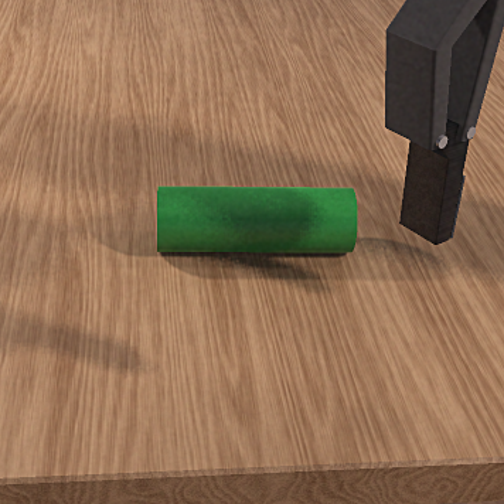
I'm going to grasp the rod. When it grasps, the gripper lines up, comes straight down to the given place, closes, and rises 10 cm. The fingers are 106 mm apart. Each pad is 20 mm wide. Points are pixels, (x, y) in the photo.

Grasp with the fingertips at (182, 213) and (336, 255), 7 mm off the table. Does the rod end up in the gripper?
No
